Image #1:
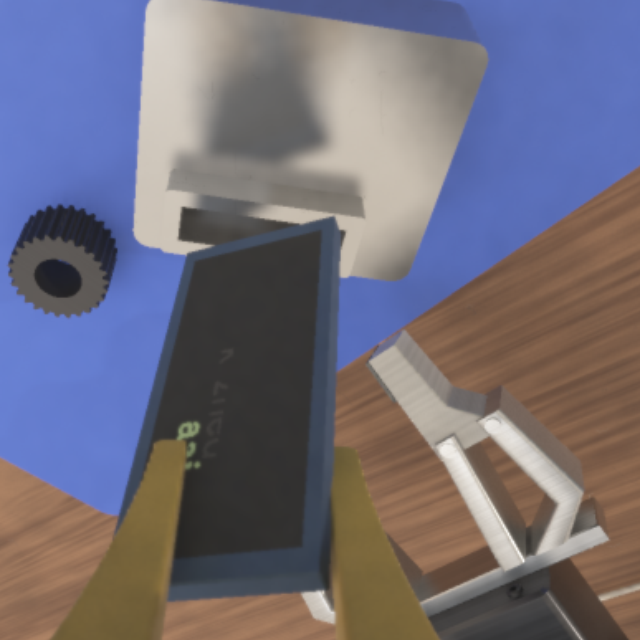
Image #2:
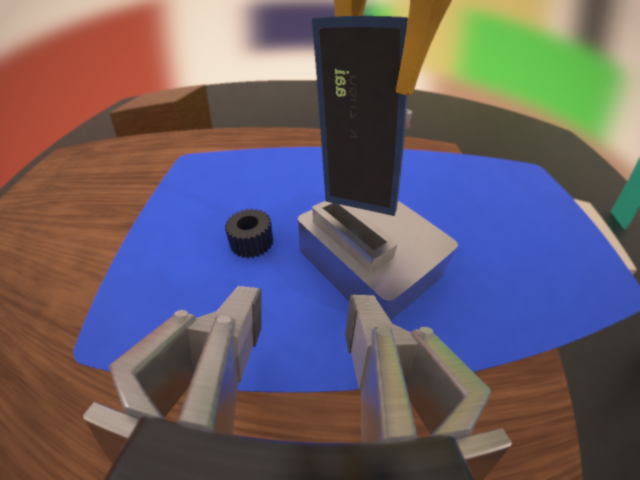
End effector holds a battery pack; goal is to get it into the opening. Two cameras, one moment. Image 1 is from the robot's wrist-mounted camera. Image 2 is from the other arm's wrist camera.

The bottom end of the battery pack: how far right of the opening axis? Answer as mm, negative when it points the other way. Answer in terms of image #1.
0.4
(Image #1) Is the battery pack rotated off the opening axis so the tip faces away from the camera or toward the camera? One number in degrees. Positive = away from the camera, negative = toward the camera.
-3
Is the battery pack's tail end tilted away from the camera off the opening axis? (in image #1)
Yes
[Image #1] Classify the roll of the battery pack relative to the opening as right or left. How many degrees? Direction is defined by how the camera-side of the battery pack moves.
Left, 29°
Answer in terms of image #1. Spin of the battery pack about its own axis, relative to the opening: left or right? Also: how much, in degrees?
Left, 29°
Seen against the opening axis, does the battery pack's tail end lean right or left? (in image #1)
Left
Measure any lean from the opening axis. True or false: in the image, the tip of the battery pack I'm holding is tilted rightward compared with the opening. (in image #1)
True
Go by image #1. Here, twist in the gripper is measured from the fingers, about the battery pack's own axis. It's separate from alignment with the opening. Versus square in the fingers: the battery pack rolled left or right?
Left
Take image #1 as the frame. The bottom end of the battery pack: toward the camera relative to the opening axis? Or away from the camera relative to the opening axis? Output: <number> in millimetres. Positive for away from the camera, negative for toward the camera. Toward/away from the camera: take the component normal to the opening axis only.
-4.6
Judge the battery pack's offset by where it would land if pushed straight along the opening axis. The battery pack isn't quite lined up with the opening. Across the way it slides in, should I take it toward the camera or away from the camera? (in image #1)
away
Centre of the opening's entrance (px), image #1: x=261, y=235
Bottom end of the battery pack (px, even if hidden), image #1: x=262, y=243
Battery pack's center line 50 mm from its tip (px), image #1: x=240, y=384
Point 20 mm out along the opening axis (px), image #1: x=259, y=279
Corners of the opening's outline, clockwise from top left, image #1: x=181, y=206, x=346, y=230, x=337, y=263, x=177, y=240
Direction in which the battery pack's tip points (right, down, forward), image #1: [0.13, -0.72, 0.68]
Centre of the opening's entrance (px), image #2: x=353, y=223
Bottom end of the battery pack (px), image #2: x=360, y=206
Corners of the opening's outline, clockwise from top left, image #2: x=321, y=207, x=335, y=201, x=387, y=242, x=373, y=250
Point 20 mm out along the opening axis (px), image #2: x=356, y=195
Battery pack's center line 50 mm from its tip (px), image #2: x=361, y=119
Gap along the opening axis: 10.6 mm
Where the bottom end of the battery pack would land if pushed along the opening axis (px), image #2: x=358, y=220
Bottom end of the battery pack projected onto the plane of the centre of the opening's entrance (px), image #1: x=263, y=220
